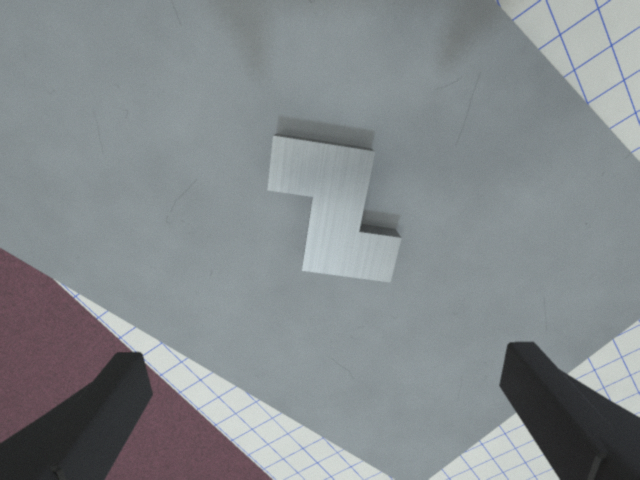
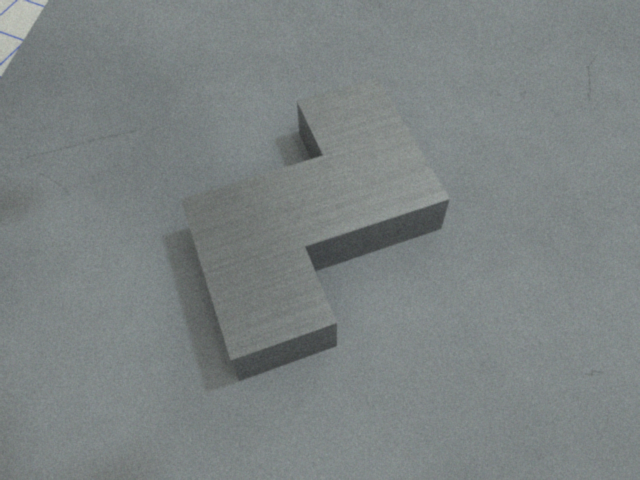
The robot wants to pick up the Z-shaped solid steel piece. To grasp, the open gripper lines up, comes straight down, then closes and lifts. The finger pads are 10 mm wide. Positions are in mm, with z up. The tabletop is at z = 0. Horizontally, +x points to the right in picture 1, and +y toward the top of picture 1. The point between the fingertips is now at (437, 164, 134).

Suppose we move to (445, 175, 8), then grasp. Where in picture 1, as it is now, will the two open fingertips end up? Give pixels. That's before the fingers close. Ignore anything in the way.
(261, 196) and (408, 192)

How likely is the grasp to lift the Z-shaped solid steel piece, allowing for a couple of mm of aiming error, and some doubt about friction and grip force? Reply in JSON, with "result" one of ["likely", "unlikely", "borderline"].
{"result": "likely"}

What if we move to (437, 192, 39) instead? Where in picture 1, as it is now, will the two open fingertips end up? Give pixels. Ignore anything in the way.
(231, 178) and (411, 173)

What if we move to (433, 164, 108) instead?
(173, 311) and (445, 304)

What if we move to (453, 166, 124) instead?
(228, 340) and (546, 331)

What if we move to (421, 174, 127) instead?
(91, 320) and (430, 312)

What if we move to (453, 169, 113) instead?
(234, 306) and (523, 298)

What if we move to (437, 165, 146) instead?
(122, 411) and (531, 401)

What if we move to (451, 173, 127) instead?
(214, 325) and (554, 317)
